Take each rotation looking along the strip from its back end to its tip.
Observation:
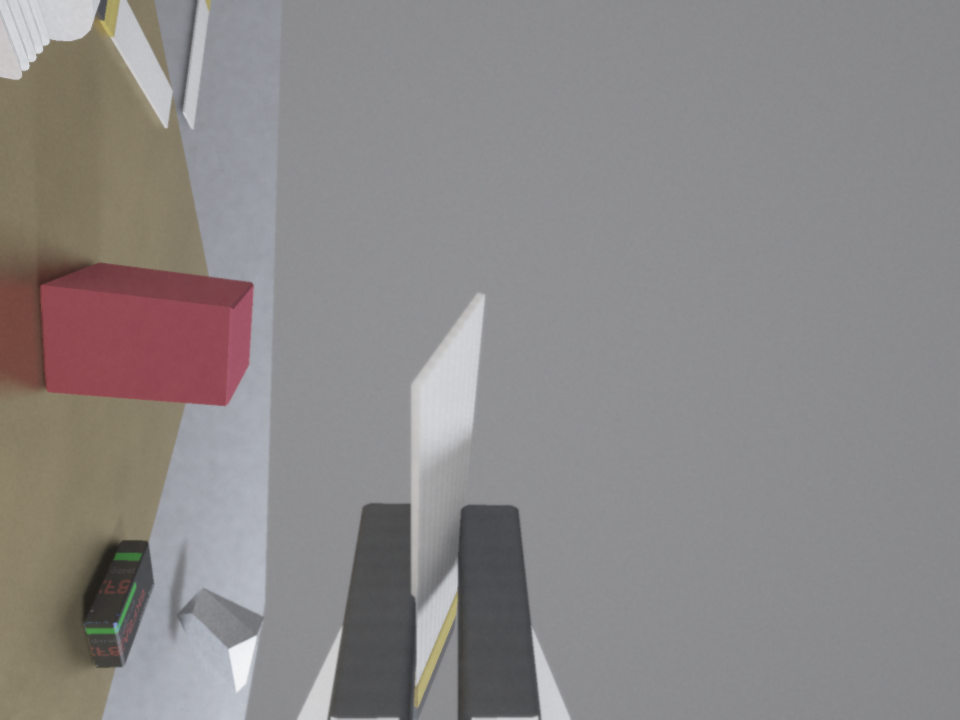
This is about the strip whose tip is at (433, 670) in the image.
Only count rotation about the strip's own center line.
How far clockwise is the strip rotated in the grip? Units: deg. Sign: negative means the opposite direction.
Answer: 22
